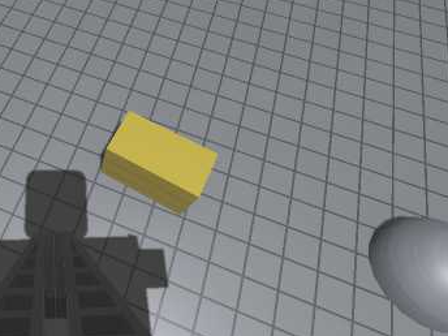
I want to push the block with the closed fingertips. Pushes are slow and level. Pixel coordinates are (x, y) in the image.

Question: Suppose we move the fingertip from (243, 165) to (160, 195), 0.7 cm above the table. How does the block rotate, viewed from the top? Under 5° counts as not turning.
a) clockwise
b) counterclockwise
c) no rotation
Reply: a

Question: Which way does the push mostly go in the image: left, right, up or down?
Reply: left
